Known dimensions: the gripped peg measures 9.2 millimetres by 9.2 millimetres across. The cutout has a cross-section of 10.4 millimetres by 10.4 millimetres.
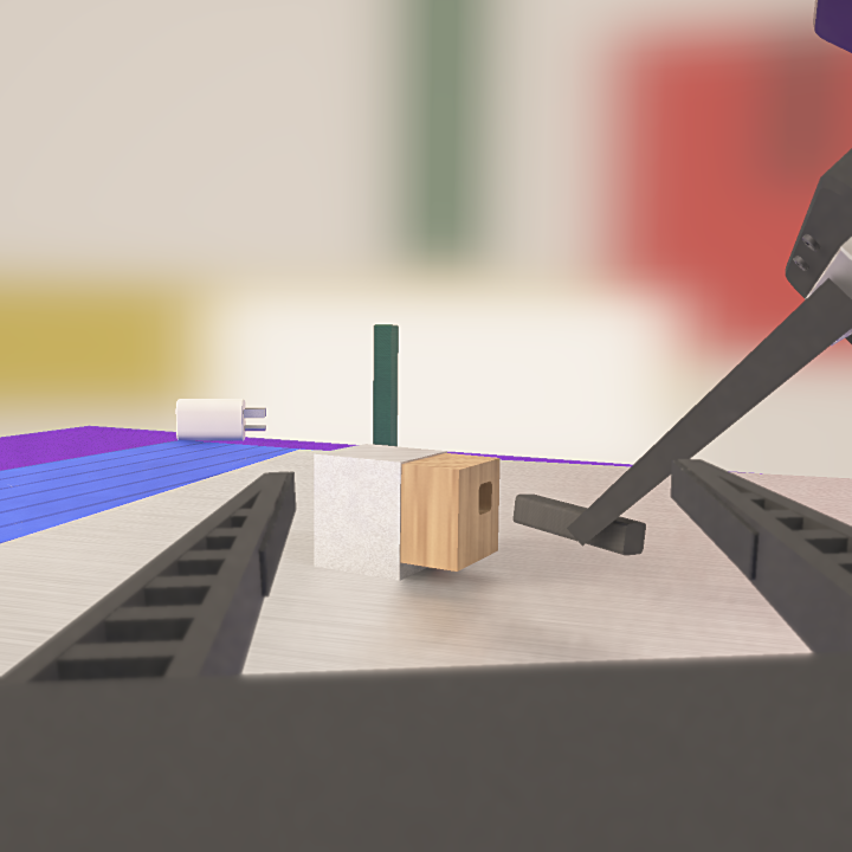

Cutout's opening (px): (485, 497)
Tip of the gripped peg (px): (524, 508)
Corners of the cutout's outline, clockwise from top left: (478, 484), (492, 480), (491, 510), (478, 515)
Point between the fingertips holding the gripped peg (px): (581, 531)
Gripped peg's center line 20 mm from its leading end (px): (571, 521)
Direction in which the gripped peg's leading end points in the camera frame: [-0.63, -0.13, 0.76]
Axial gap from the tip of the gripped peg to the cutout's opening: 17.6 mm
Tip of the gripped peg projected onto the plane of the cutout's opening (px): (474, 502)
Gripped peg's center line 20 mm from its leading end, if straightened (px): (584, 515)
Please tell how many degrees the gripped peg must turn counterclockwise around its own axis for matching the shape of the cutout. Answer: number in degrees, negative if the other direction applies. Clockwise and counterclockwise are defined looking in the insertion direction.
5
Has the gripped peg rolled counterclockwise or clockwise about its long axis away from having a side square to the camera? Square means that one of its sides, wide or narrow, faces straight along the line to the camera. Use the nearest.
Counterclockwise
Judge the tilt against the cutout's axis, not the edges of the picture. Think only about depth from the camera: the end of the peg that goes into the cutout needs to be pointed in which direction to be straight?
Toward the camera
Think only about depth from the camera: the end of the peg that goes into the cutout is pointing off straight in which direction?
Away from the camera
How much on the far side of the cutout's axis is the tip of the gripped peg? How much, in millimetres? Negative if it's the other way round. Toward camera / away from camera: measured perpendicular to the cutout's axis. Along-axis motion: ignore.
-8.2
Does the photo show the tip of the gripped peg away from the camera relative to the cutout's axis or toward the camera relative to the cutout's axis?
Toward
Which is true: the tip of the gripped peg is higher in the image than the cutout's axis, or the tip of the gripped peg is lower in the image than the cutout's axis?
Lower
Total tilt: 22°
